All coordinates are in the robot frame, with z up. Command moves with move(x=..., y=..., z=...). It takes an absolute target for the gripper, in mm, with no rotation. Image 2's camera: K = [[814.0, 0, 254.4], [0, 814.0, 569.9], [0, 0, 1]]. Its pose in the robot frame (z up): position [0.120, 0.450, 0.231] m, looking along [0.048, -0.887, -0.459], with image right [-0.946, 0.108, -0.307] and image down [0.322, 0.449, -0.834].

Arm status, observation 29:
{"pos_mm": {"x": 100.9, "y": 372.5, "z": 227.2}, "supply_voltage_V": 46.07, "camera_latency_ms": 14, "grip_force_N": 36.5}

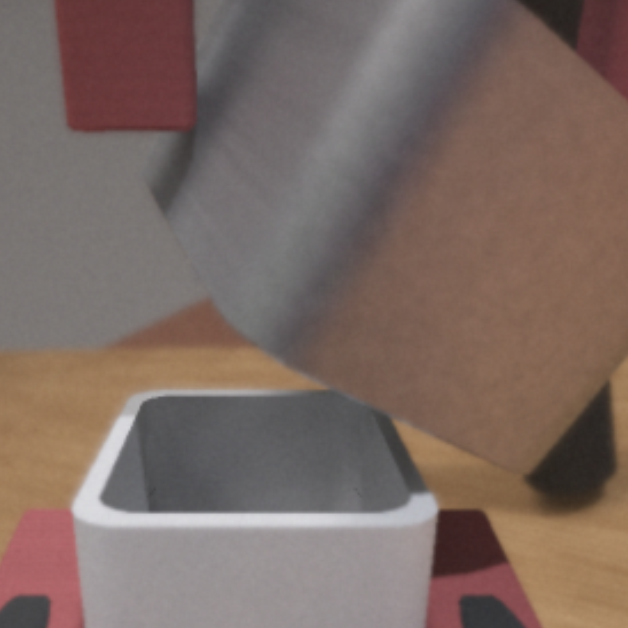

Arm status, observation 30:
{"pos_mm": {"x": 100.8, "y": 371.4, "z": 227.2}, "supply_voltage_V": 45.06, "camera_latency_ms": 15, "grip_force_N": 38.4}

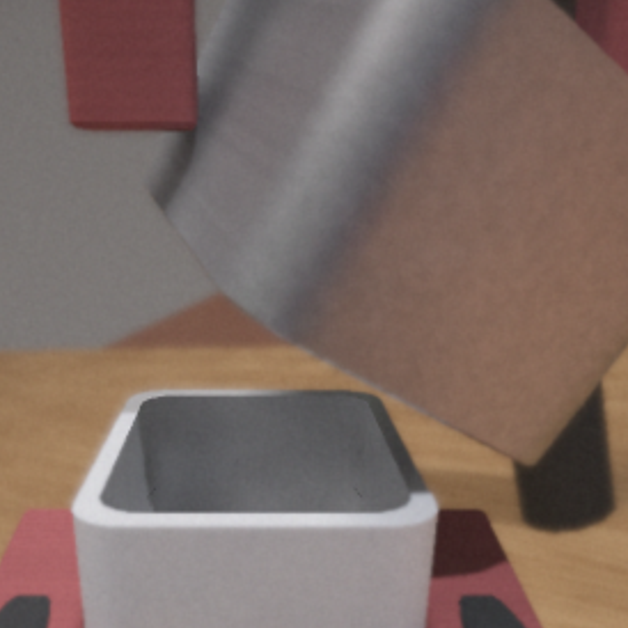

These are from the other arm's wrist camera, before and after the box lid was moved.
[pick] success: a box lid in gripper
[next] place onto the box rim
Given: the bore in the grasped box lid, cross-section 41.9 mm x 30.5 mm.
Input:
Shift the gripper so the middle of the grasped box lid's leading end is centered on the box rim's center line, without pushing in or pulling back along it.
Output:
move(x=107.2, y=374.8, z=229.3)

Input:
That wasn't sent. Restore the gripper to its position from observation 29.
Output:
move(x=100.9, y=372.5, z=227.2)
